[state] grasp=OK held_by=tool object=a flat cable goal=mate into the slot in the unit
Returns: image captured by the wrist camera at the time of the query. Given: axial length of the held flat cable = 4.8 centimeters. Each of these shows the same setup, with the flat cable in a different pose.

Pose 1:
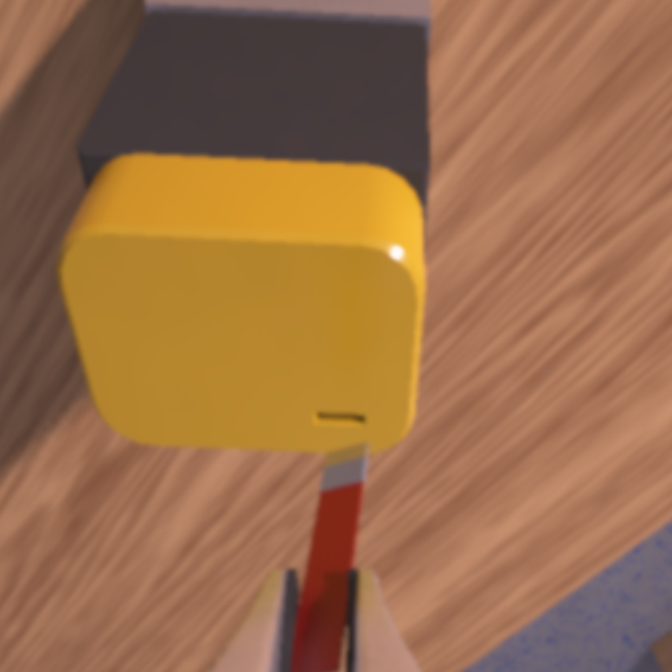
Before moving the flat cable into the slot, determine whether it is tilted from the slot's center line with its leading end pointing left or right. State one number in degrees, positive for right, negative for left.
3

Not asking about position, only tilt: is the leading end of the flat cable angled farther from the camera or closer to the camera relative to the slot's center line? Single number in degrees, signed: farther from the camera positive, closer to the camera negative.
5
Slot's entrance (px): x=339, y=419
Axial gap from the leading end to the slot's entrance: 7.6 mm

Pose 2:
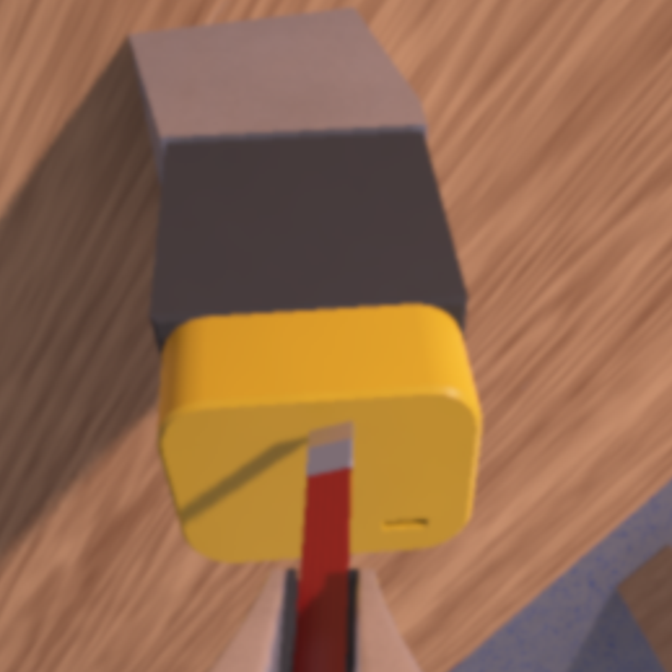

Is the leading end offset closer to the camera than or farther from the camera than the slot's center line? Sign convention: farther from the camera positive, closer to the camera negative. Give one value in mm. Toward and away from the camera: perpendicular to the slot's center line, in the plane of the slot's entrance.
-28.8

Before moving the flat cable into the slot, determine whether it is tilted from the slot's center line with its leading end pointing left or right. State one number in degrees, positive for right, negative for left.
6
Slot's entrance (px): x=405, y=524
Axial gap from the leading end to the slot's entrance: 3.0 mm

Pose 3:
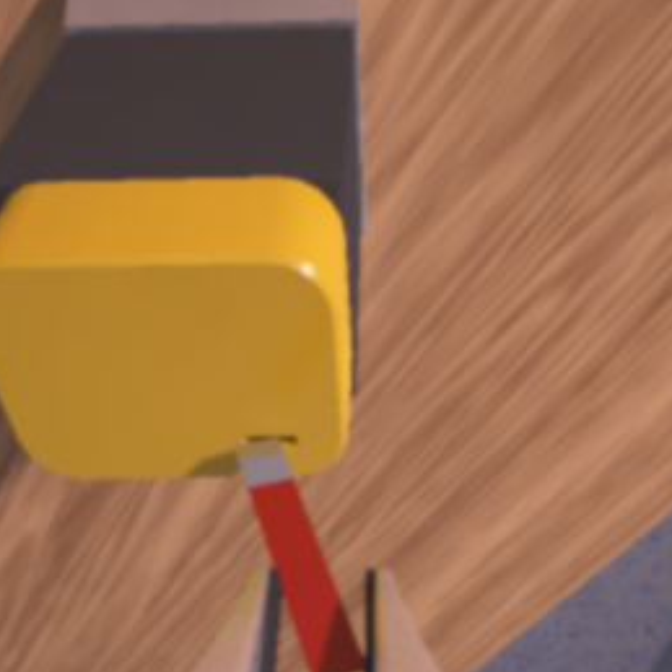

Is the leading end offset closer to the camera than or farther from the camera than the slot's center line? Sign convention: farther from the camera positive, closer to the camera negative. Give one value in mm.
-0.7

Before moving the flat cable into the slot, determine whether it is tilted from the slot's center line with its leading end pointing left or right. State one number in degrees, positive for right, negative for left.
-18

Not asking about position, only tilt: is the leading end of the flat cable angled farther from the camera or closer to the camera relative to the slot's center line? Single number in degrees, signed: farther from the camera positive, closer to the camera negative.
5
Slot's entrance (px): x=271, y=441
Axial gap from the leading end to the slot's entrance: 1.9 mm

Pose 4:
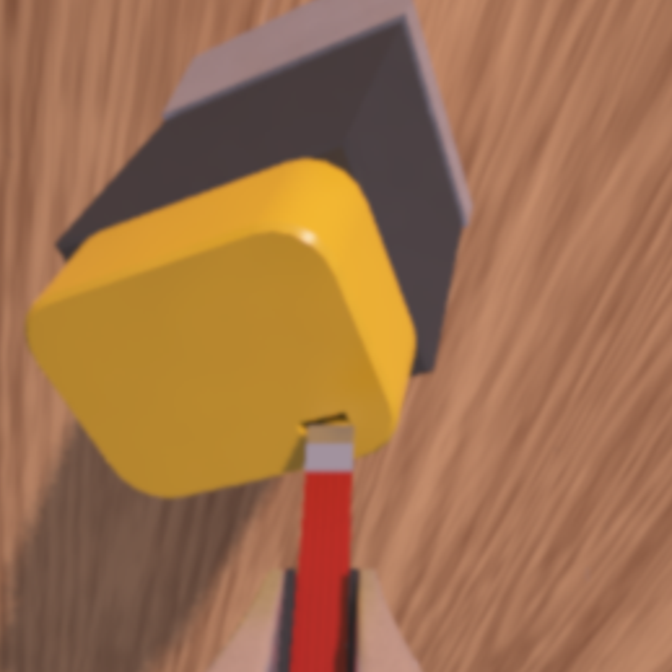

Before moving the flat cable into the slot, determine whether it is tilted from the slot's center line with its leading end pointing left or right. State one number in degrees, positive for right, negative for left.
-10

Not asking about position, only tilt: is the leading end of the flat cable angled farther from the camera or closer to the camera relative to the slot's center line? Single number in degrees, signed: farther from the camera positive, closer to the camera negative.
-4
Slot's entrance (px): x=323, y=423
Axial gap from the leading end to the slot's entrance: 0.7 mm

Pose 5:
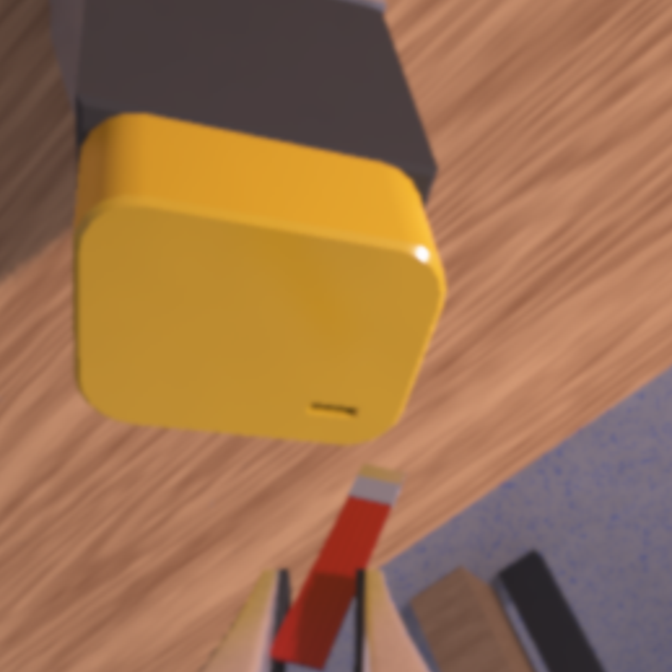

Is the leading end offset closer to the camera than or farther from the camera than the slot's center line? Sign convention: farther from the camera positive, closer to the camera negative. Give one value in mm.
3.1

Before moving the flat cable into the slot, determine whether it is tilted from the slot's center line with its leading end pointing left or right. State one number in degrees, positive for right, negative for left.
20

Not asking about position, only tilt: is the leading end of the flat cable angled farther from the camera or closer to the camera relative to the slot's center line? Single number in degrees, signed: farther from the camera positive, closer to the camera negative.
19
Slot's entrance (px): x=333, y=410
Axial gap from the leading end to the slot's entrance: 12.8 mm

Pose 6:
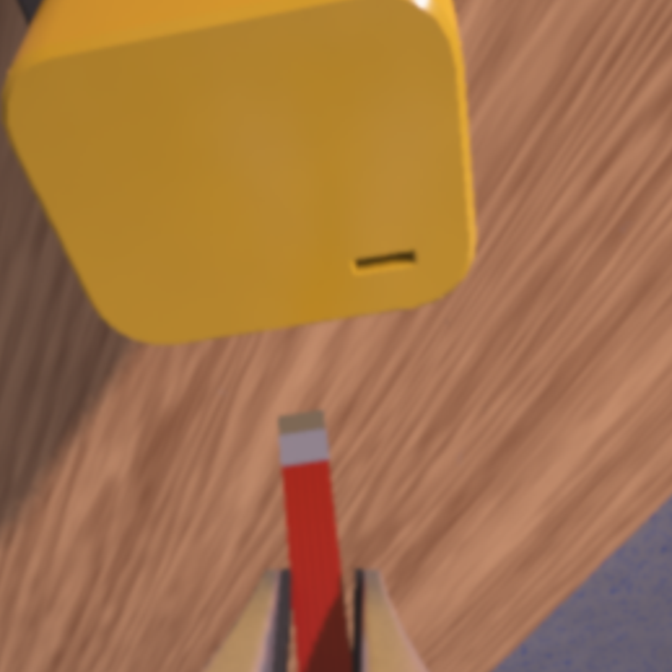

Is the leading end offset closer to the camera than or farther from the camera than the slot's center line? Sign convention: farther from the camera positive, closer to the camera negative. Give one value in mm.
24.9

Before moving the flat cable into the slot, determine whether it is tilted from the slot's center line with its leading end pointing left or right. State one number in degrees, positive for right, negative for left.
-5

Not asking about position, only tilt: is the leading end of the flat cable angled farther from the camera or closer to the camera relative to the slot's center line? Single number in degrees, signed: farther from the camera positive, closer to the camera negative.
-5
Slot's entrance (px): x=384, y=262
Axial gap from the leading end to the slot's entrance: 2.3 mm

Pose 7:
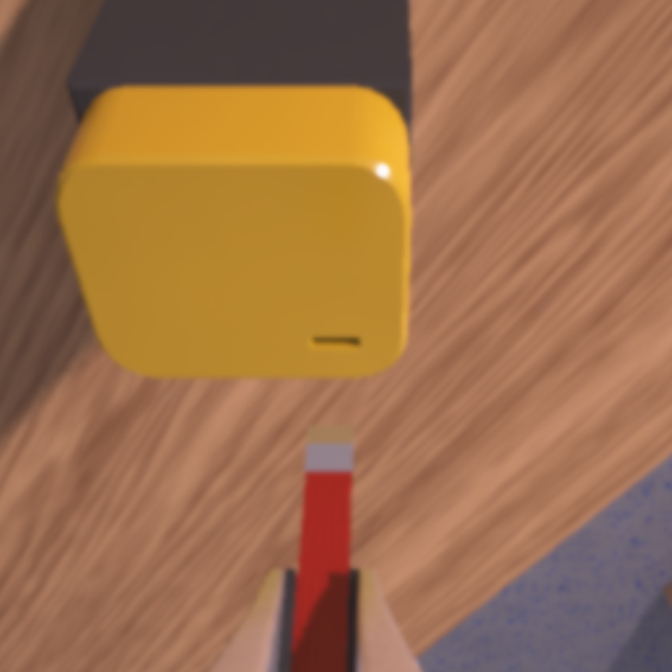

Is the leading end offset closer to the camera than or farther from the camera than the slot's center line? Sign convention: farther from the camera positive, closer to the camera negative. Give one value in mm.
0.0

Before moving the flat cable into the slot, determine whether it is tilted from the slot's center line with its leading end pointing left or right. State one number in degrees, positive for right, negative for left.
0

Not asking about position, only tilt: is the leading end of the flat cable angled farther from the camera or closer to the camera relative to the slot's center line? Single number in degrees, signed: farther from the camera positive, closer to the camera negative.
0
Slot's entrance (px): x=335, y=343
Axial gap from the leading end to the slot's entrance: 21.6 mm

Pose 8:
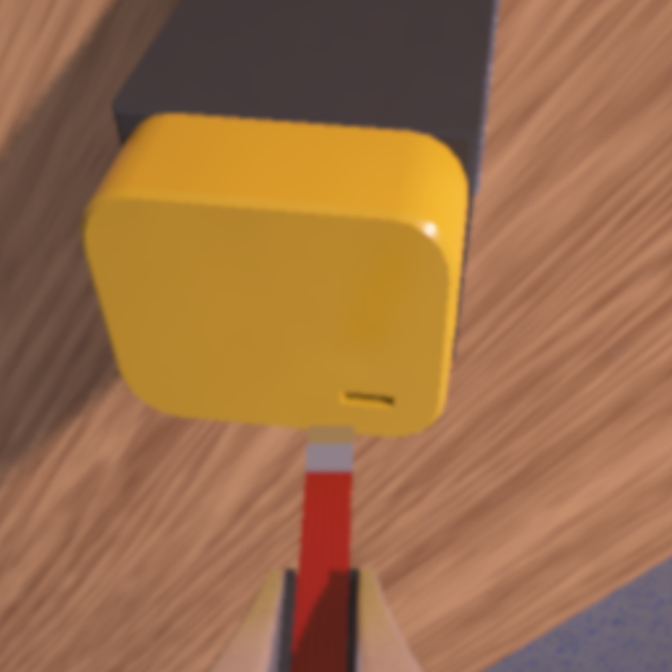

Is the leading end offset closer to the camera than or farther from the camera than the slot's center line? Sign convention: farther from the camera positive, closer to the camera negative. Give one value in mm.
2.0

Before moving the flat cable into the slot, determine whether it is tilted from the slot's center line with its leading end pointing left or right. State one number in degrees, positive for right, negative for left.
-7
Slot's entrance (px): x=367, y=400
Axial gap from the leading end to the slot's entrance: 6.1 mm
